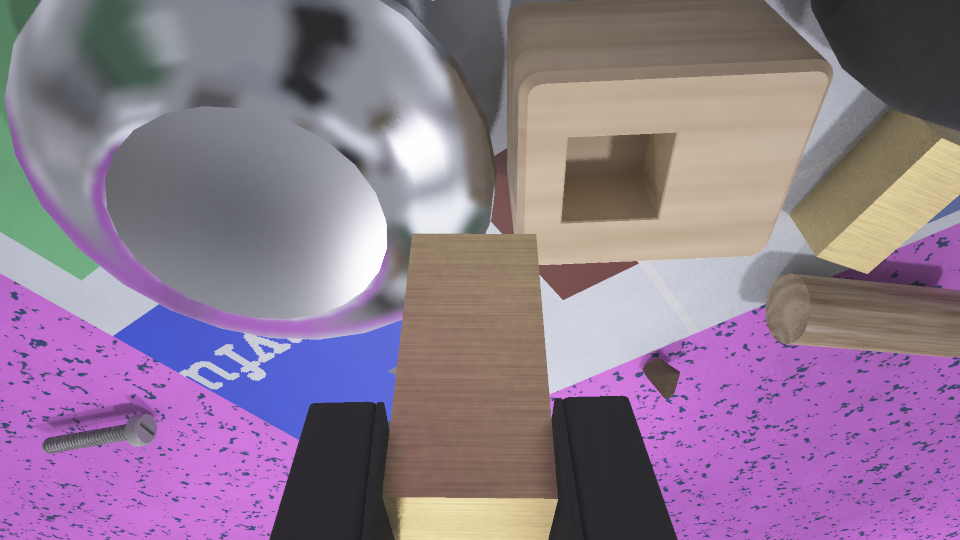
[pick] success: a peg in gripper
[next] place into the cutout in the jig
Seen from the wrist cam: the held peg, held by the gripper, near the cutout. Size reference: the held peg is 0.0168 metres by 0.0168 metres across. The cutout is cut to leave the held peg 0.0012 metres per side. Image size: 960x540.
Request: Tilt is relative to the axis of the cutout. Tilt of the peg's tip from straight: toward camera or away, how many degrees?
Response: Toward, 4°
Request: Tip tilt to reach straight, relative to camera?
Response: 4° away from the camera.
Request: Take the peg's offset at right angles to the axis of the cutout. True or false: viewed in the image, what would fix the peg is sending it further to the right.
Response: True
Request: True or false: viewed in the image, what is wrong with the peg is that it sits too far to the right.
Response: False
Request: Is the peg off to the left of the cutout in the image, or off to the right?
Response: It's off to the left.
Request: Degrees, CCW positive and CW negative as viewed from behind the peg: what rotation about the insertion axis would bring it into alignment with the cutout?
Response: 2°
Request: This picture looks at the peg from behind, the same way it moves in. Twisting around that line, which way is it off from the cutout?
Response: Clockwise.
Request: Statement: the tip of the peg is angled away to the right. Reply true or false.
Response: true
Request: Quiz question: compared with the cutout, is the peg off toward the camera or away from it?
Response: Toward it
